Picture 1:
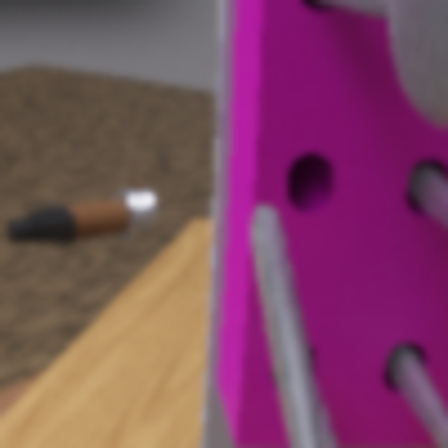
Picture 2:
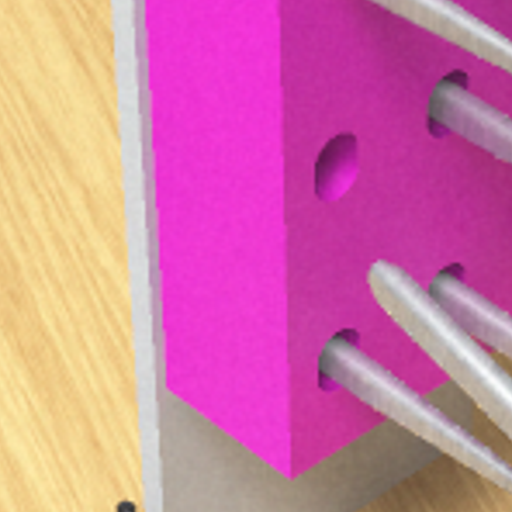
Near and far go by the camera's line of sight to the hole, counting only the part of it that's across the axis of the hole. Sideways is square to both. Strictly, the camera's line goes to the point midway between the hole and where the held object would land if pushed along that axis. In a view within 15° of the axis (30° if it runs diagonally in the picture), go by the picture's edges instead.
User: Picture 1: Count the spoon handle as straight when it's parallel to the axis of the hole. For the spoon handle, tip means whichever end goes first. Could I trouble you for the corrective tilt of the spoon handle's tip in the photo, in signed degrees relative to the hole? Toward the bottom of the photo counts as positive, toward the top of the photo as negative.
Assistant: +13.5°
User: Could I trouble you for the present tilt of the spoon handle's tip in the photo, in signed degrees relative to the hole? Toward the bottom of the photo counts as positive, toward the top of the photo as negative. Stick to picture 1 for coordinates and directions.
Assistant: -13.5°
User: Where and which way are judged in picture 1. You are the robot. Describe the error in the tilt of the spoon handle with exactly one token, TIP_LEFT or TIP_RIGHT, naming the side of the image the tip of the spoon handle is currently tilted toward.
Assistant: TIP_RIGHT
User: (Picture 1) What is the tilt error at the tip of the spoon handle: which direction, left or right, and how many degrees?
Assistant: Right, 2.2°
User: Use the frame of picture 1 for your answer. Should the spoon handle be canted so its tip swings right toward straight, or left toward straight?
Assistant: Left
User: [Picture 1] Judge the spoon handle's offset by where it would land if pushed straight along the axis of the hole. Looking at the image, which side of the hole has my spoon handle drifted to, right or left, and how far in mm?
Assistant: Left, 15 mm
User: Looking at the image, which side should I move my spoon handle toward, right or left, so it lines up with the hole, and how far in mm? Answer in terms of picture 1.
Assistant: Right, 15 mm
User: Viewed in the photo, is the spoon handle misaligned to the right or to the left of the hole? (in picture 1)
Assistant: Left
